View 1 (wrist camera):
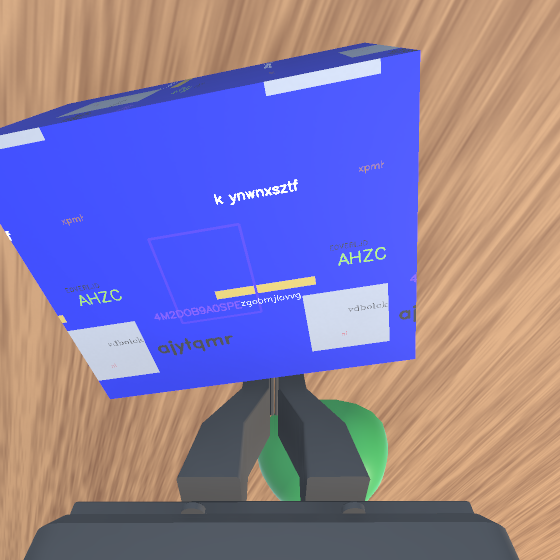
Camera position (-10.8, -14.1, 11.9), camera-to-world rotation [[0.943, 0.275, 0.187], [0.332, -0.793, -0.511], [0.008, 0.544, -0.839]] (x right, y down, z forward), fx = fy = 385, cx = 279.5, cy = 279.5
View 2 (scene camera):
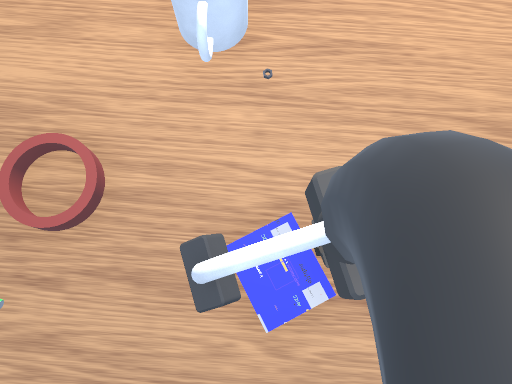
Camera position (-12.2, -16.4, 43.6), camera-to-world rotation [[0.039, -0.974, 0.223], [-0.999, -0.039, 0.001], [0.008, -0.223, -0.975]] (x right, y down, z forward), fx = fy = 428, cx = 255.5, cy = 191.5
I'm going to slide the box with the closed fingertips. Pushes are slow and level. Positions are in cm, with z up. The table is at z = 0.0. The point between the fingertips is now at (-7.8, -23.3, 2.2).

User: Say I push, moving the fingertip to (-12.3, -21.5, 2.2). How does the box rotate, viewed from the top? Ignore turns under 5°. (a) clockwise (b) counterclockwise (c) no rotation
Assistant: a

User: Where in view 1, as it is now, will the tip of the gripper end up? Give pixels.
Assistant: (152, 283)

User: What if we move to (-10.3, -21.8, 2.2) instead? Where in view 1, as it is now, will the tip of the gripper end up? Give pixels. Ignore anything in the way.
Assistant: (213, 309)
